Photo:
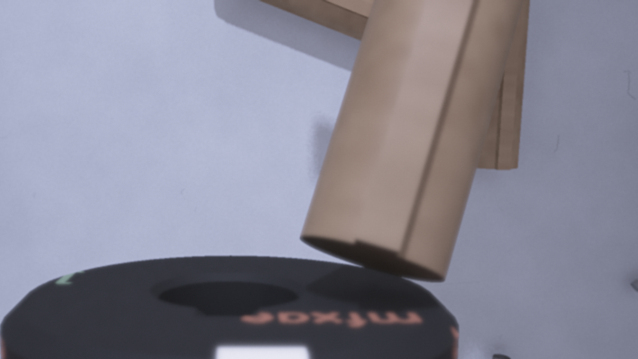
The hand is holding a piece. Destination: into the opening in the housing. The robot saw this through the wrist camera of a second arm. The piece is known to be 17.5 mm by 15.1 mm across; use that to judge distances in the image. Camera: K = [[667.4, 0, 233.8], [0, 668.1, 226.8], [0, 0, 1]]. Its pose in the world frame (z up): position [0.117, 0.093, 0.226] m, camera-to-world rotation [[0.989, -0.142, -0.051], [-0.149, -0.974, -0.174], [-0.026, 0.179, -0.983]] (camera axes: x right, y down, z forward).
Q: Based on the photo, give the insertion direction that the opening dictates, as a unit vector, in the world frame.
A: [-0.15, -0.99, 0.04]
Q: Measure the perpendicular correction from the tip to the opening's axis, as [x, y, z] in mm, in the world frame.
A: [-14.6, 2.0, -5.3]
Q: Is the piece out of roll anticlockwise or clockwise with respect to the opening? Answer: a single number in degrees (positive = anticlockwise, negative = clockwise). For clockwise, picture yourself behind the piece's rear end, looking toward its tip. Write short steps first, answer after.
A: Across its tip, its midline runs from (300, 238) to (443, 281)
Matched to the opening, that would run from (300, 236) to (439, 282)
So it's rolled about 11° clockwise
Answer: -11
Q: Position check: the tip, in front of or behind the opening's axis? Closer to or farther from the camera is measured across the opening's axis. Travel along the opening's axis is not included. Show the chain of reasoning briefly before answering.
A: Tip at (370, 259), opening at (228, 288)
Gap along the axis ≈ 4.4 mm
Pushed straight in, it lands at (369, 301)
Its miss has a component of 9.5 px toward the viewer
Scale that way ≈ 2.21 px/mm
Offset = 9.5 / 2.21 = 4.3 mm
Answer: In front
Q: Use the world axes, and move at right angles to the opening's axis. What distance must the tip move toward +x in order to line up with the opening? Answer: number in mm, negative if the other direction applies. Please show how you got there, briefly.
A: Move to the right ≈ -15.1 mm, along [0.99, -0.14, 0.07]
Move away from the viewer ≈ 4.3 mm, along [0.06, -0.05, -1.00]
x: -15.1 × 0.99 + 4.3 × 0.06 = -14.7 mm
Answer: -14.7
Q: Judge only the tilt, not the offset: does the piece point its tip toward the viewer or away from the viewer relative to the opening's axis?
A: Toward
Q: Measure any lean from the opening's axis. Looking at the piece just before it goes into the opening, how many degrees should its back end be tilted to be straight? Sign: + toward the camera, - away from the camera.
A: +17°
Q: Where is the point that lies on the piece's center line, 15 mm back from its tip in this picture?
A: (410, 124)
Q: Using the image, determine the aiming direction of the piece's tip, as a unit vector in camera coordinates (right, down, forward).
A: [-0.31, 0.94, -0.12]
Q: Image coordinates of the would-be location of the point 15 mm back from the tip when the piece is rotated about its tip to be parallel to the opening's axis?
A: (374, 110)
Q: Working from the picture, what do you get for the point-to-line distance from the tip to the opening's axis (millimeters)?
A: 15.7
